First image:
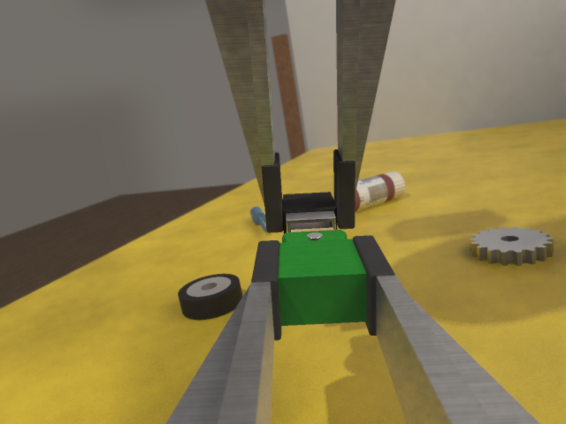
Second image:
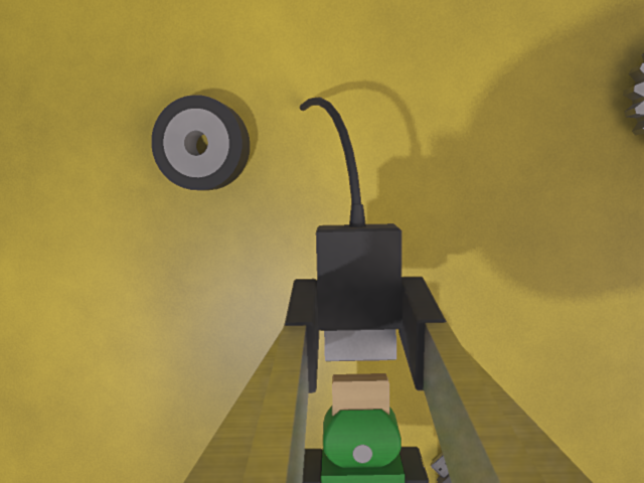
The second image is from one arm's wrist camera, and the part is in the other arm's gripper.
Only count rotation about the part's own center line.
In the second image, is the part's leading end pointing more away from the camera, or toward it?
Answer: Toward
